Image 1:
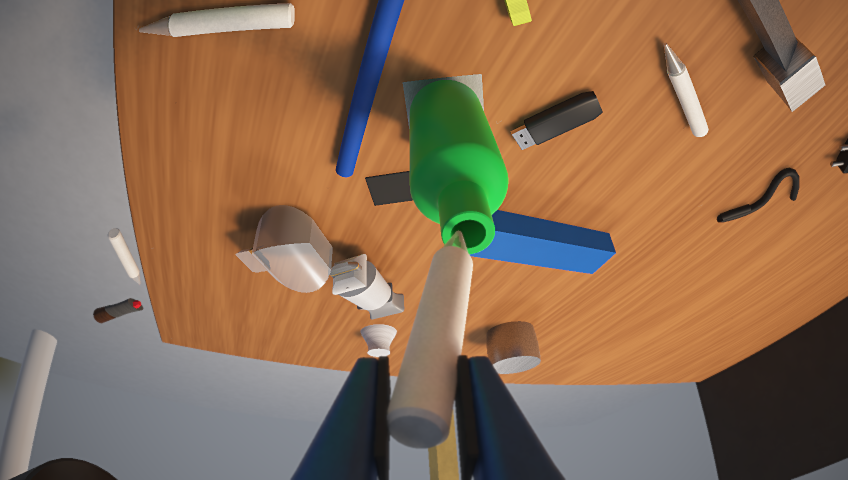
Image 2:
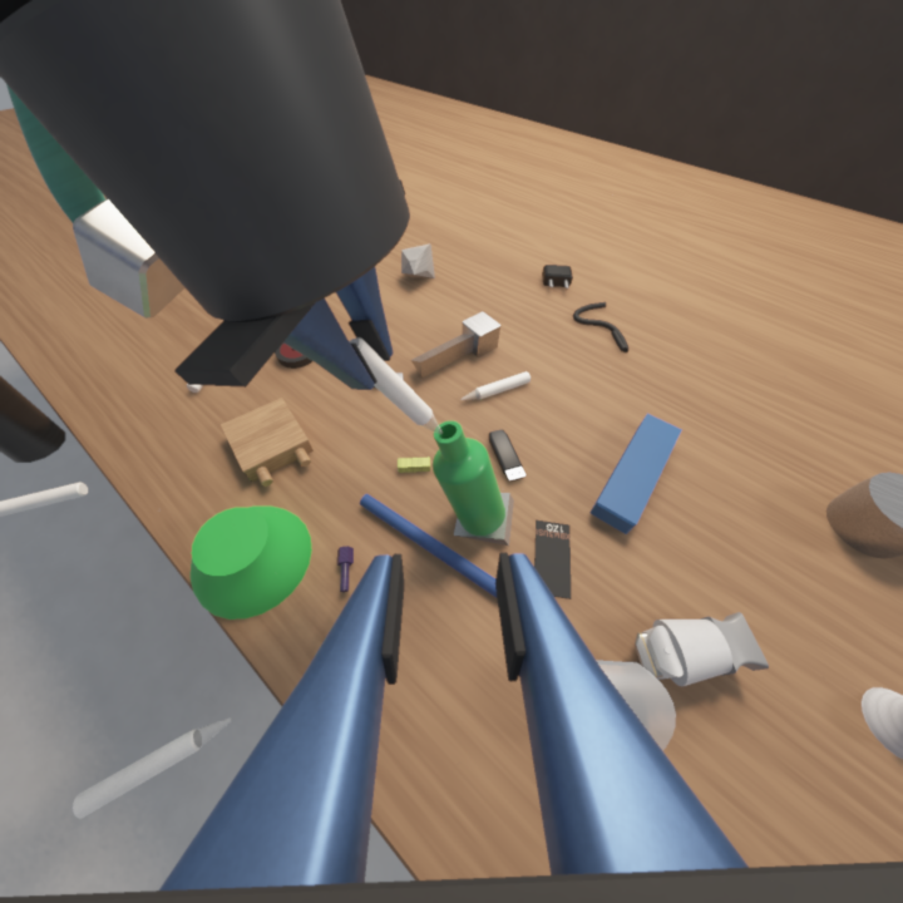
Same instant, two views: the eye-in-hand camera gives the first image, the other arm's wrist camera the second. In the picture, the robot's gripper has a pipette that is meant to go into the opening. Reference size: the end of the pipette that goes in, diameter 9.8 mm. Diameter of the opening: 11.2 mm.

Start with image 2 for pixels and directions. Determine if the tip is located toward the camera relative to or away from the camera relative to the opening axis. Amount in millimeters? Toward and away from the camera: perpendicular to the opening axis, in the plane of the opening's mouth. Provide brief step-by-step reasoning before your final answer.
Image 2: tip at (440, 433), opening at (447, 431)
Image 1: tip at (458, 233), opening at (468, 234)
Let g be the gap along the axis, d the offset away from image 2's camera, and s the offset to the right in image 2
s ≈ -3.8 mm
In image 2 it looks 0.6 mm out along the axis: 0.68 g + 0.73 d + 0.01 s = 0.6
In image 1 it looks -0.8 mm out along the axis: 0.61 g - 0.33 d + 0.72 s = -0.8
Solving: g = 2.4 mm, d = -1.4 mm
Answer: Toward, 1.4 mm

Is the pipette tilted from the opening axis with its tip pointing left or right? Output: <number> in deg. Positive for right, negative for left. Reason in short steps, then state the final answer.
Tip at (440, 433)
50 mm back along its center line: (387, 381)
If it were straight, that would be at (410, 365)
The difference has a component of 27.9 px left
At about 2.17 px/mm, that's 27.9 / 2.17 = 12.9 mm
Its back end leans asin(12.9 / 50) = 15° that way, so its tip points right
Answer: 15

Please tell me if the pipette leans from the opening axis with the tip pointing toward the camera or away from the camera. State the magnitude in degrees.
Away, 3 degrees
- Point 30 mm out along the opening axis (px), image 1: (480, 304)
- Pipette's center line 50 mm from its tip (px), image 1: (436, 339)
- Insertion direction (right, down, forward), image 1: [-0.03, -0.61, 0.79]
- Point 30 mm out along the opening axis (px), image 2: (431, 394)
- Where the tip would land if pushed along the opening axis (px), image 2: (441, 435)
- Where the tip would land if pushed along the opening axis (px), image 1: (457, 228)

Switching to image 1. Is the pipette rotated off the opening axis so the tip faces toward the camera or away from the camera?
Away

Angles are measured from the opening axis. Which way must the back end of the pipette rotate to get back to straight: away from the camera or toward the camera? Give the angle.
Away from the camera, 12°
